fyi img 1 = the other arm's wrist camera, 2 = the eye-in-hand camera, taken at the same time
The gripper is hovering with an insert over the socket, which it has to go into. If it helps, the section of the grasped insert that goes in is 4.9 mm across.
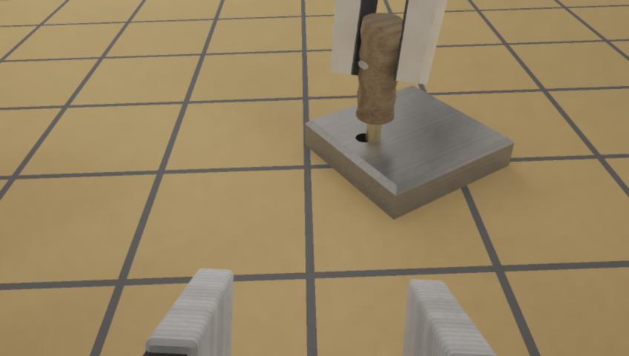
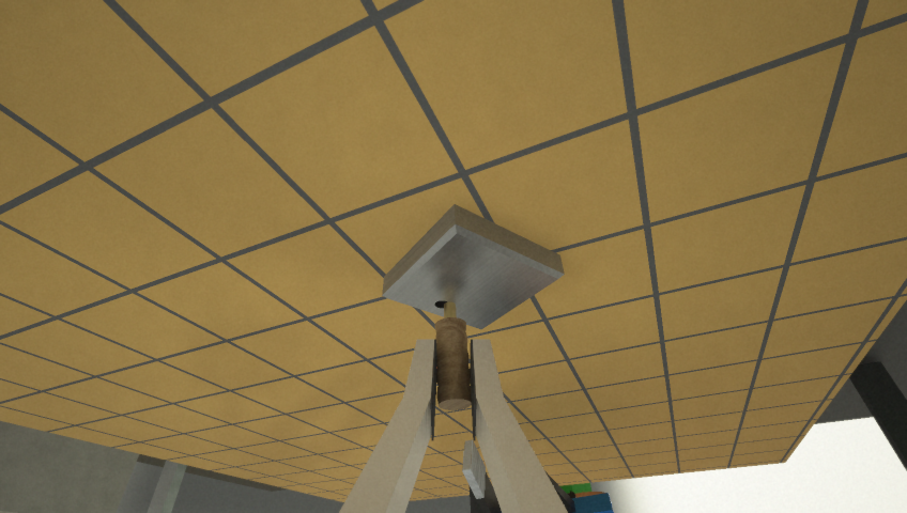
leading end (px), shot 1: (373, 139)
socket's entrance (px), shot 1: (364, 137)
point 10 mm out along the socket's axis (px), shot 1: (365, 111)
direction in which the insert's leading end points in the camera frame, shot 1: [0.00, 0.80, 0.60]
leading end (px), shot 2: (449, 305)
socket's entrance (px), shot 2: (441, 304)
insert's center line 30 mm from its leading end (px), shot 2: (453, 377)
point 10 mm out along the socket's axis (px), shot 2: (442, 326)
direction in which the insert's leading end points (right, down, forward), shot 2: [-0.05, -0.79, 0.61]
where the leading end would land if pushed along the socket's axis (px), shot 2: (449, 304)
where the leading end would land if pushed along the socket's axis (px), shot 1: (373, 139)
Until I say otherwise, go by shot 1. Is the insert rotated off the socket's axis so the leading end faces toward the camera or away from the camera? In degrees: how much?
away, 1 degree
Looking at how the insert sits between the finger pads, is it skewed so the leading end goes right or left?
left
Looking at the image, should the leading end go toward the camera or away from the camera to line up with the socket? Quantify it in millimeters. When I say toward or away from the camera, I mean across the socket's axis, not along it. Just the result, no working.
away, 1.0 mm
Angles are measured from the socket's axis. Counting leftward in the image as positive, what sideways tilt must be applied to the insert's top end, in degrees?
2°
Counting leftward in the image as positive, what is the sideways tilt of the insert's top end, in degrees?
-2°
